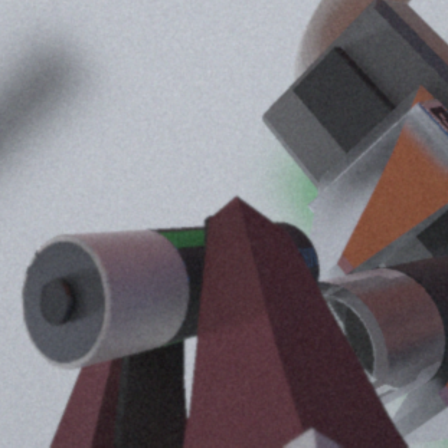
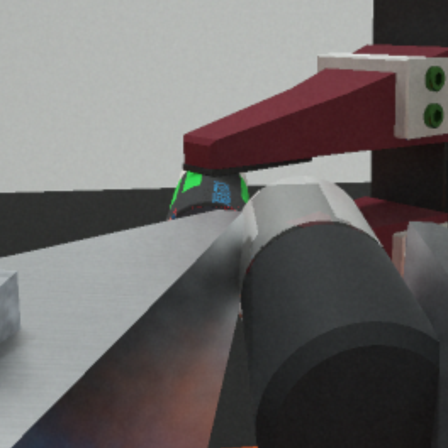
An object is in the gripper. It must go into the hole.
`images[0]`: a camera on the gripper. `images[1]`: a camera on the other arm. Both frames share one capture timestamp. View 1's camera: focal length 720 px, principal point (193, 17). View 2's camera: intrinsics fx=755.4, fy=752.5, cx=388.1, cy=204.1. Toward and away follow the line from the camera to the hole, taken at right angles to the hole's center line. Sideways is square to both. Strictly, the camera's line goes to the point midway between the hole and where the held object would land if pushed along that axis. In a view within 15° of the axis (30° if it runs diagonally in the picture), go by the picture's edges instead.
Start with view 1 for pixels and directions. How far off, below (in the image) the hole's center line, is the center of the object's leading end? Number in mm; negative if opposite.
-14
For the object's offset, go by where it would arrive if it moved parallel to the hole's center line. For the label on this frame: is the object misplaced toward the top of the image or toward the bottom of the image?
Top
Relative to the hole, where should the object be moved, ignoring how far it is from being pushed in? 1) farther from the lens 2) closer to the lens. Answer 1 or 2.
2
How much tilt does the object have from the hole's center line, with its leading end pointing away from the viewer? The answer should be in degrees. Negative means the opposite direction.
4.4
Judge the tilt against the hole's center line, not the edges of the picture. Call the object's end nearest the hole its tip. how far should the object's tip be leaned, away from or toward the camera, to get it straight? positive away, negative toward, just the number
-4.4°
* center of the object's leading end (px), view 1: (281, 265)
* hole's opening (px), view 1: (327, 349)
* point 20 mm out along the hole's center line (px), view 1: (253, 376)
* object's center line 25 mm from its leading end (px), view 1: (193, 279)
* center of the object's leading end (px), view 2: (207, 246)
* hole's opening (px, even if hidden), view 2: (300, 238)
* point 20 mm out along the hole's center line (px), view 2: (287, 201)
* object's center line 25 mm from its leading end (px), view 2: (211, 209)
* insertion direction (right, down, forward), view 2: [0.23, 0.30, -0.93]
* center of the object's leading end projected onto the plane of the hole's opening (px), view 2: (207, 250)
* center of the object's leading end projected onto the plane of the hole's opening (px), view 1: (287, 264)
